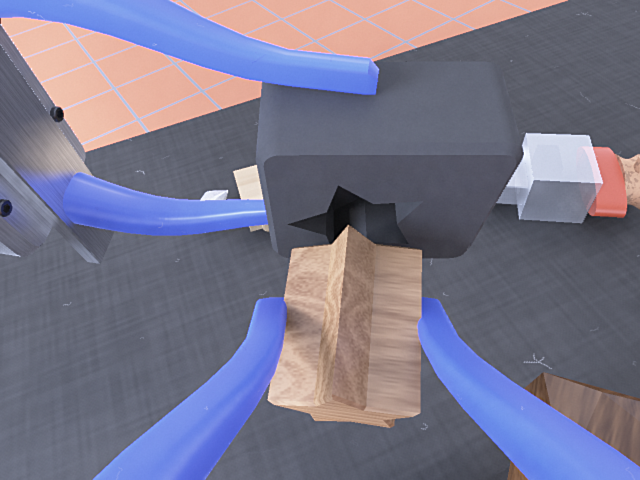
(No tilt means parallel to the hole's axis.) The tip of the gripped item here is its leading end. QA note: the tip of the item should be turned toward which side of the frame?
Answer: Left
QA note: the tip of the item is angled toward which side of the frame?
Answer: Right
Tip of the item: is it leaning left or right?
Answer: Right.
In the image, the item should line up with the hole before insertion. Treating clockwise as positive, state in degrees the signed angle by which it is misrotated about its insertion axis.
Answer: +7°
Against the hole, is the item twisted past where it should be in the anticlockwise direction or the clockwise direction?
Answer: clockwise
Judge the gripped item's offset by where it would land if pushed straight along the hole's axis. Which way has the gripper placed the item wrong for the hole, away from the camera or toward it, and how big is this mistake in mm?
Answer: Away from the camera, 5.9 mm.
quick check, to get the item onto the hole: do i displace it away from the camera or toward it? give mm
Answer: toward the camera, 5.9 mm
